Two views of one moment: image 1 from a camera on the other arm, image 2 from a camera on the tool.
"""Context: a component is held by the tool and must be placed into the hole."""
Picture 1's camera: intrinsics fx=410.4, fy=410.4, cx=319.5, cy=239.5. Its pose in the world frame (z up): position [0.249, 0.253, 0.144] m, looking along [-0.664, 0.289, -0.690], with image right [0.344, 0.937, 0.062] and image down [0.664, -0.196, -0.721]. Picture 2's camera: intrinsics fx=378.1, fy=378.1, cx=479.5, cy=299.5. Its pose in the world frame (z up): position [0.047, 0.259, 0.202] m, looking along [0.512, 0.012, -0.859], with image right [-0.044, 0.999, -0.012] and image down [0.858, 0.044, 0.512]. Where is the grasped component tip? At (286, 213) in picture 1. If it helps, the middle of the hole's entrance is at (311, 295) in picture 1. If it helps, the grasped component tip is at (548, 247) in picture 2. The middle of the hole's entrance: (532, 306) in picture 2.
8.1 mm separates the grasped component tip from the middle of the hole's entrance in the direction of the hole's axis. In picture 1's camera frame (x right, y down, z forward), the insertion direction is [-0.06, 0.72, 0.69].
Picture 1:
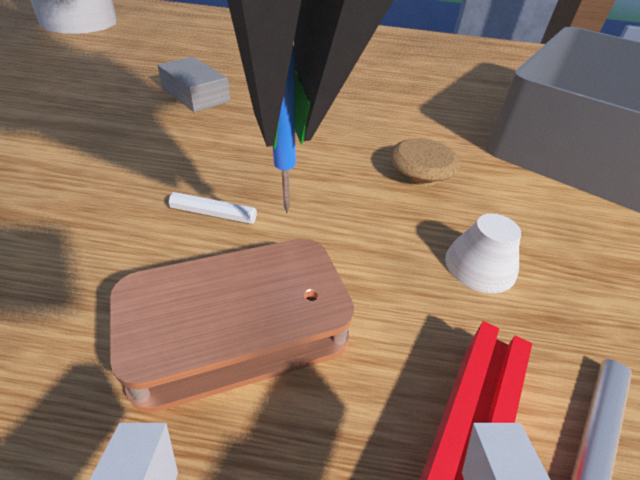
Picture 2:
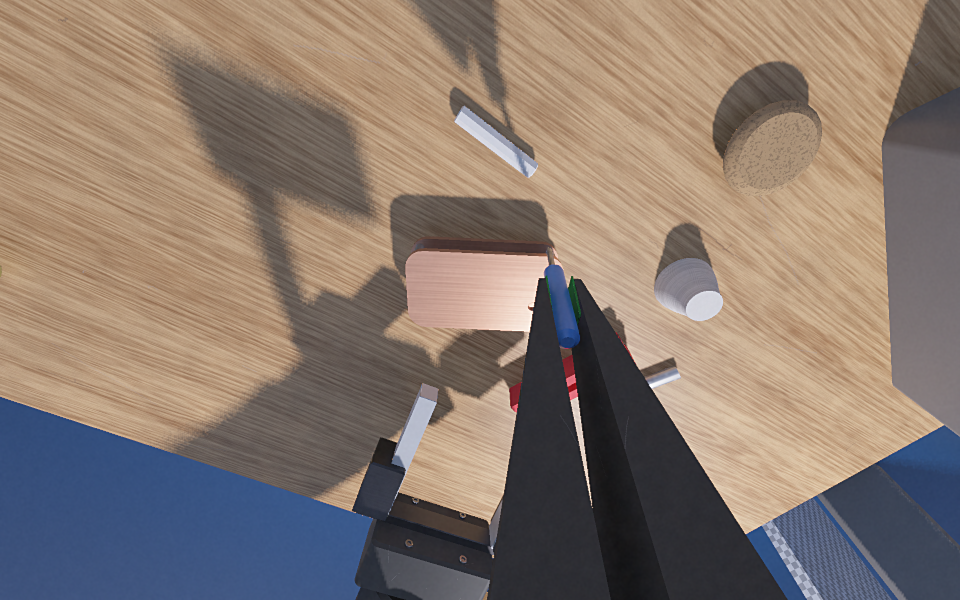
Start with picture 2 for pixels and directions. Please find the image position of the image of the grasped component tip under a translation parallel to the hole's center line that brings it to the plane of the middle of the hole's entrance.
(546, 241)
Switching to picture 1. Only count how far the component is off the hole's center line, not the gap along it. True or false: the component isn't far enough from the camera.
False
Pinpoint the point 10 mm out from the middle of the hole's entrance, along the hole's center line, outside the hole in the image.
(312, 278)
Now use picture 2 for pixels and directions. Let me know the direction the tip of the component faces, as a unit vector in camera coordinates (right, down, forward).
[0.07, -0.54, 0.84]
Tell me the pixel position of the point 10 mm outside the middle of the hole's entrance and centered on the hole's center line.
(534, 316)
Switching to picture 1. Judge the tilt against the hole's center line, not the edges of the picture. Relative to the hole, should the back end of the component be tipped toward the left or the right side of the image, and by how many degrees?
Toward the right side, 2 degrees
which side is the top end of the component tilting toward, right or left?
left
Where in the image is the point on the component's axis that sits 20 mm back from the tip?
(285, 176)
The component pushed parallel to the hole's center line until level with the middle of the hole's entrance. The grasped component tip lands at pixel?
(286, 227)
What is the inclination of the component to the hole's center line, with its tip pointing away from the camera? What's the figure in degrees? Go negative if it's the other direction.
3
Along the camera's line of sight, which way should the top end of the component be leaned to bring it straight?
Away from the camera
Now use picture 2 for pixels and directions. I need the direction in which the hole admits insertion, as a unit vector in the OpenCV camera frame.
[0.01, -0.51, 0.86]
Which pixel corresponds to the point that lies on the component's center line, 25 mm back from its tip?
(553, 271)
